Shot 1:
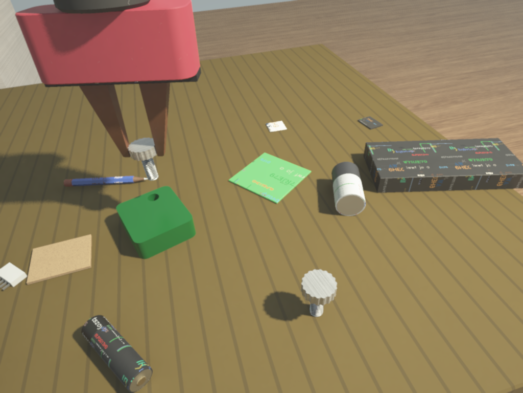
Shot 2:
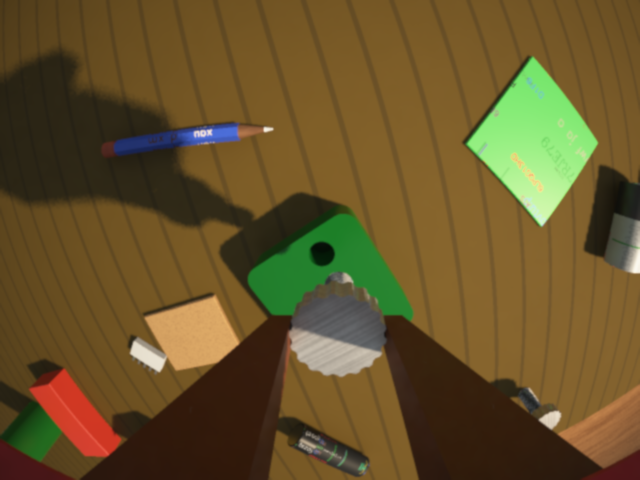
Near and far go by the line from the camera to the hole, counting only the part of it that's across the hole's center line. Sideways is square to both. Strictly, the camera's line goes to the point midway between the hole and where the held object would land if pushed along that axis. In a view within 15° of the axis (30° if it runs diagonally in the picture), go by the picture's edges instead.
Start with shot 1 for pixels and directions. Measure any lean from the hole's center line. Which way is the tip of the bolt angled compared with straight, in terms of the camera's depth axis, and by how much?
Toward the camera, 2°
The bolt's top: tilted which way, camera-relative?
Away from the camera.
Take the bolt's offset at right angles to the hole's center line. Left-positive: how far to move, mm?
5.8 mm
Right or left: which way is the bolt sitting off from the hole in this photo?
right
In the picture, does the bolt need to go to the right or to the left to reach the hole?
It needs to go to the left.
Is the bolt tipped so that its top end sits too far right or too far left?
left
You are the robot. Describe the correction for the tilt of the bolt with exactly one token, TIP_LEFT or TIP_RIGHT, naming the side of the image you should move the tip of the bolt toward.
TIP_LEFT
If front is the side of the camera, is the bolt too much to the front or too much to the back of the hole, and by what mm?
Too much to the front, 5.5 mm.
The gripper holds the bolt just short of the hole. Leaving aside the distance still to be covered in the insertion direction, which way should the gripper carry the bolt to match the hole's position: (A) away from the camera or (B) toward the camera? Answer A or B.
A
